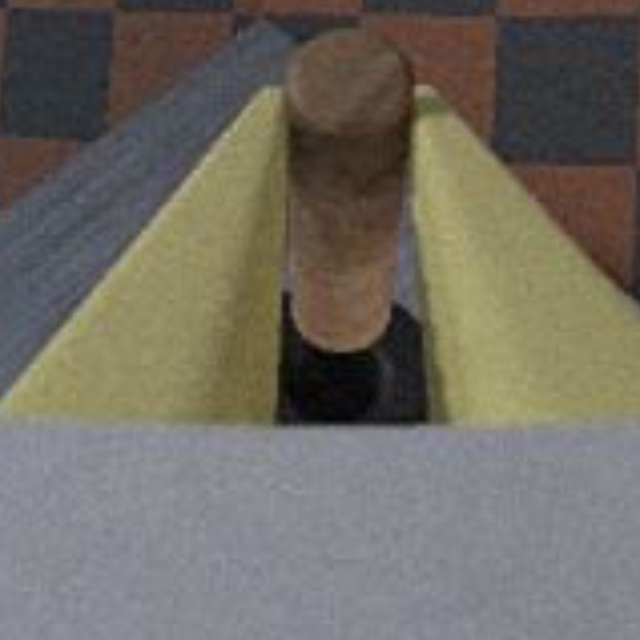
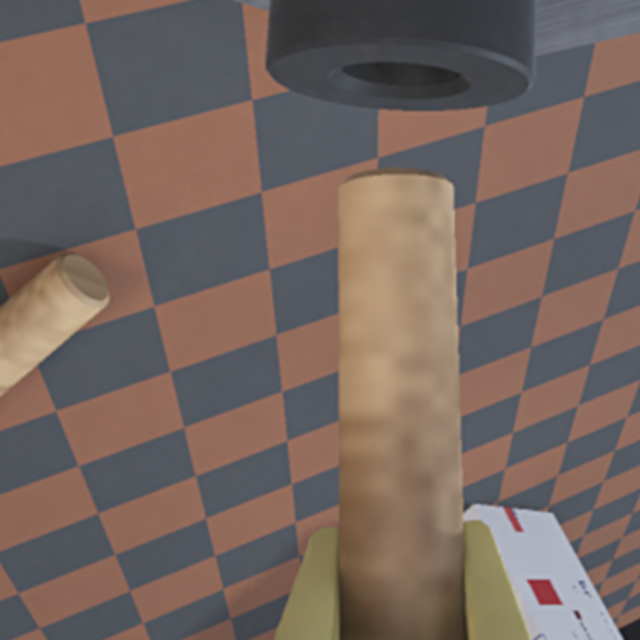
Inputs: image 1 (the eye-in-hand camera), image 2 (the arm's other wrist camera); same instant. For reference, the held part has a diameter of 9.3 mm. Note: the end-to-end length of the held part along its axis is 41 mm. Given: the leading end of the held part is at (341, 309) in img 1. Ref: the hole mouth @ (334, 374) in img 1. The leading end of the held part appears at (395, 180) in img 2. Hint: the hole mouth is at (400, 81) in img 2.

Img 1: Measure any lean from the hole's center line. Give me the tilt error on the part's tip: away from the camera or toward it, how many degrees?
Away from the camera, 5°

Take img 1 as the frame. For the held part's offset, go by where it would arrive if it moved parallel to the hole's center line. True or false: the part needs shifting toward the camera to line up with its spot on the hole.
True
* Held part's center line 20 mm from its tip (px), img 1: (345, 210)
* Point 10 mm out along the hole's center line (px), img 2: (394, 206)
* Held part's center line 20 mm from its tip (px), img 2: (399, 434)
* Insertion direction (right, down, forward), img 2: [0.04, -0.98, 0.18]
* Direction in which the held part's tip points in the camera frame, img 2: [-0.03, -0.96, 0.26]
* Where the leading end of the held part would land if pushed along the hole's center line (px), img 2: (400, 91)
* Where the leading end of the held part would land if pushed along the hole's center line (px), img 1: (335, 346)
